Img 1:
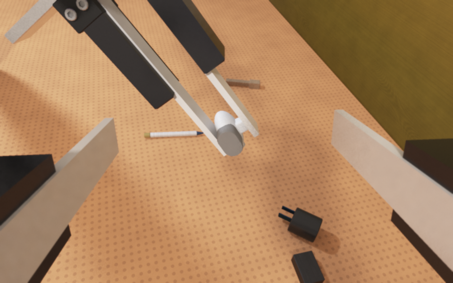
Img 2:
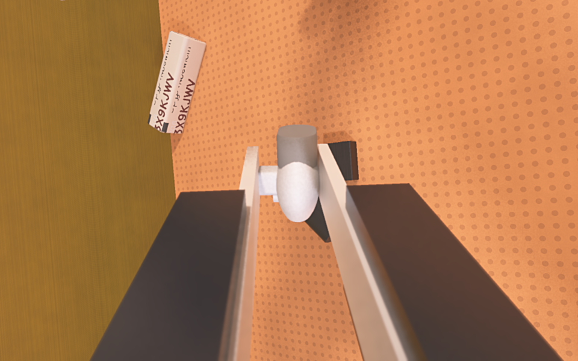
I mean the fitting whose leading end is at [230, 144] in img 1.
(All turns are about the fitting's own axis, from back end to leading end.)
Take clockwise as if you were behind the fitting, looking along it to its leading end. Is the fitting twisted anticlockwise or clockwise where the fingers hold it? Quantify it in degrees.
anticlockwise, 5 degrees
